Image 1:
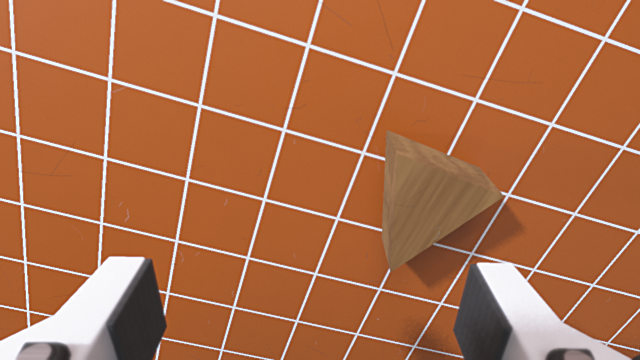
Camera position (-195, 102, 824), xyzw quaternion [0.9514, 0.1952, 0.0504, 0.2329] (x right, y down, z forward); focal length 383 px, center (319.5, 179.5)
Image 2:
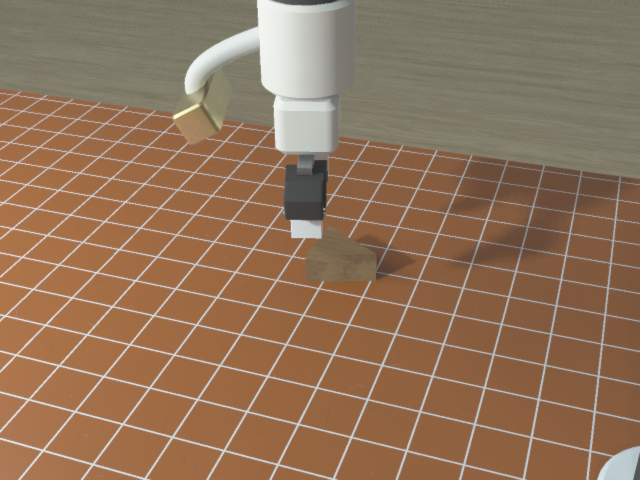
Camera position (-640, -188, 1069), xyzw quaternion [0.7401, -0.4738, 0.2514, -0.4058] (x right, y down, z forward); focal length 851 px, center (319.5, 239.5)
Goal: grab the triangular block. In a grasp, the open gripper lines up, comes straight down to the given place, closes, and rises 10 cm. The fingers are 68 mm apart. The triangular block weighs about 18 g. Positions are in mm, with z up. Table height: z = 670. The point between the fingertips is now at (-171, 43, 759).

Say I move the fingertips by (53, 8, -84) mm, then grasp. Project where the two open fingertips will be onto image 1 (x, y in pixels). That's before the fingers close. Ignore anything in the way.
(355, 177) and (509, 180)

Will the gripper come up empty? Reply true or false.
false

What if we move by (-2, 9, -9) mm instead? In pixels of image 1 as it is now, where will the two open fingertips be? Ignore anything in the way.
(174, 238) and (462, 243)

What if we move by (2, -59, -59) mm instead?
(184, 290) and (343, 292)

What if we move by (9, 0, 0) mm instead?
(199, 305) and (493, 309)
